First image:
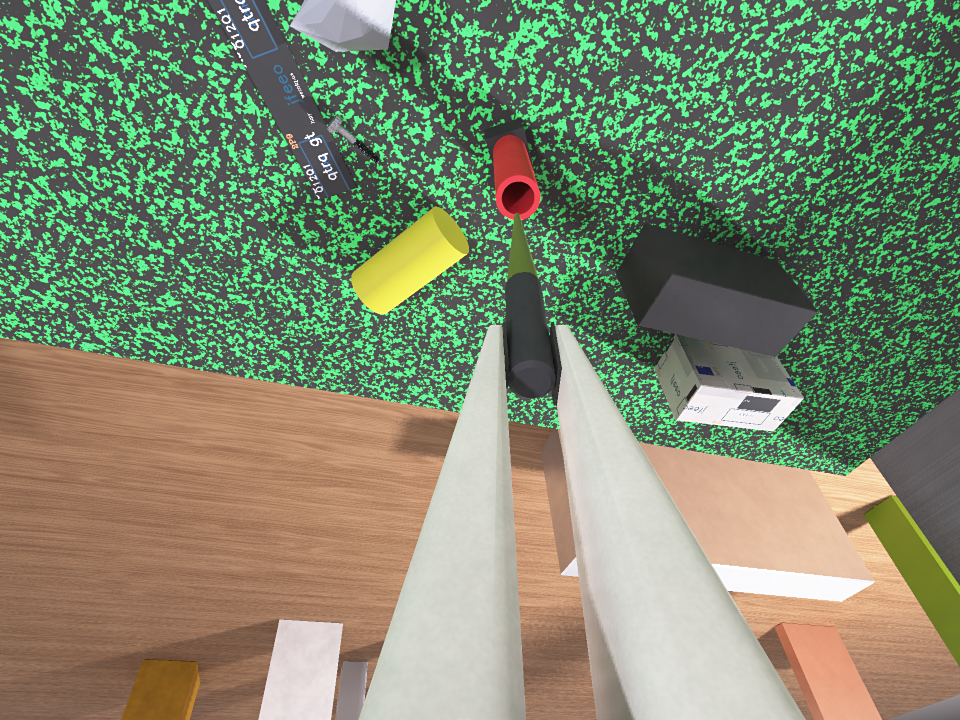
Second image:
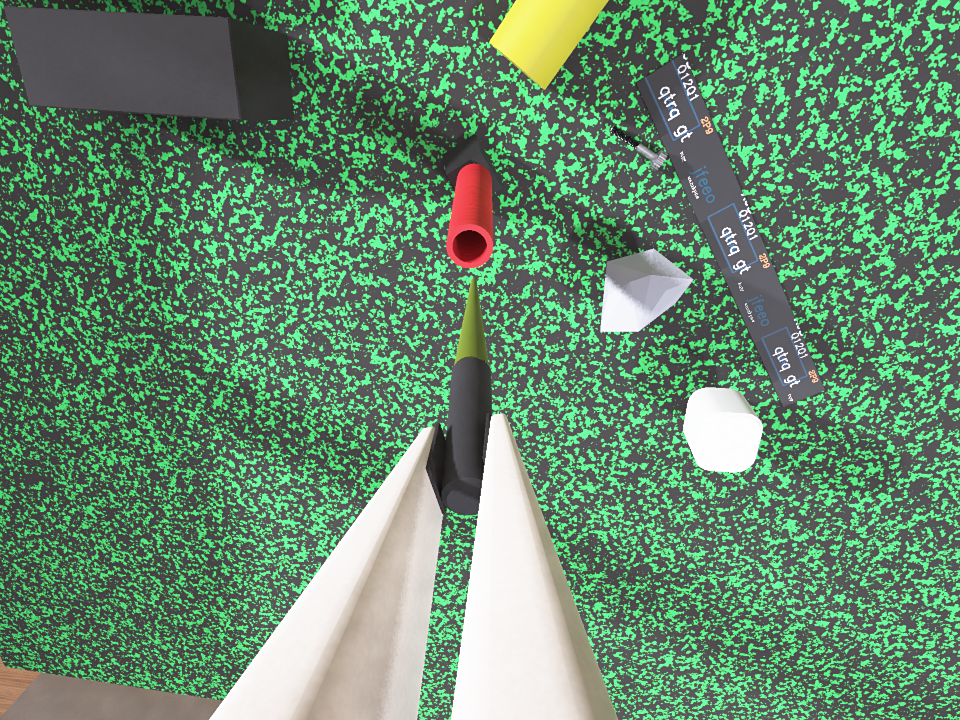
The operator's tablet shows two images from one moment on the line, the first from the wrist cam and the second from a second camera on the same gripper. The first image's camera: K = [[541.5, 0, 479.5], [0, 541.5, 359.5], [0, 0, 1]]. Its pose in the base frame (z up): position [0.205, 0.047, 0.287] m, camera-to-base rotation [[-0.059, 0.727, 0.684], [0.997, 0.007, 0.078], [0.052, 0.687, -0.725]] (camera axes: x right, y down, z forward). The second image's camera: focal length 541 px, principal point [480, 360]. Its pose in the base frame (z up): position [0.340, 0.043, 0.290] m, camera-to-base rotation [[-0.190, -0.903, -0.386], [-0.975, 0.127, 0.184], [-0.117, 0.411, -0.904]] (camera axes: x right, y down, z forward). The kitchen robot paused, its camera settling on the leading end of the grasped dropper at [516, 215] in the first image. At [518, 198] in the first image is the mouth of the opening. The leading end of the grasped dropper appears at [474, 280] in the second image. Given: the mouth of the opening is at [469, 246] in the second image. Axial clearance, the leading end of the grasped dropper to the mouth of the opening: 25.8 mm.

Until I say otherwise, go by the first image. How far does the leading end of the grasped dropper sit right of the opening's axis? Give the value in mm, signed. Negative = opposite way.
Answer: -1.5
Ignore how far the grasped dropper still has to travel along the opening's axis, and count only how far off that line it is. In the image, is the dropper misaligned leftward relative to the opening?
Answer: Yes
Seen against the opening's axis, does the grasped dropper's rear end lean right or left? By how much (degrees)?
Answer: 1.5° left
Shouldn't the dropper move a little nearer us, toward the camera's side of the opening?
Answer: No
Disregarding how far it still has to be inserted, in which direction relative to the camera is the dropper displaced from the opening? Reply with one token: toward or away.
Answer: toward
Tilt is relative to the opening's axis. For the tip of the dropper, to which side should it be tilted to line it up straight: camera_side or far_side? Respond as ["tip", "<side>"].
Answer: ["tip", "far_side"]
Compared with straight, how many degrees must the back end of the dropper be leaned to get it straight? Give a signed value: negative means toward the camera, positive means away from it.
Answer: -1.6°
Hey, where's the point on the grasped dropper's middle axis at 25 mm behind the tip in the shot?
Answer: [519, 243]
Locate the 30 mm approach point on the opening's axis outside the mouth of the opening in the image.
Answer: [522, 223]
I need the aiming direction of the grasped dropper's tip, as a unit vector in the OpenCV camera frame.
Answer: [0.03, -0.56, 0.83]
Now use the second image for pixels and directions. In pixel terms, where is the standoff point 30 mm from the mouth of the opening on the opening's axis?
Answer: [467, 283]
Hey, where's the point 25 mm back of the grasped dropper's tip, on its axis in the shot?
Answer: [473, 315]
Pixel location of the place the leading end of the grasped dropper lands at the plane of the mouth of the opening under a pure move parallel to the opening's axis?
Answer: [475, 249]
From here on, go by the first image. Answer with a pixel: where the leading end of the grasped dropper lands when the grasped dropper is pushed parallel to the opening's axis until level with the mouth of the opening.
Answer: [513, 194]
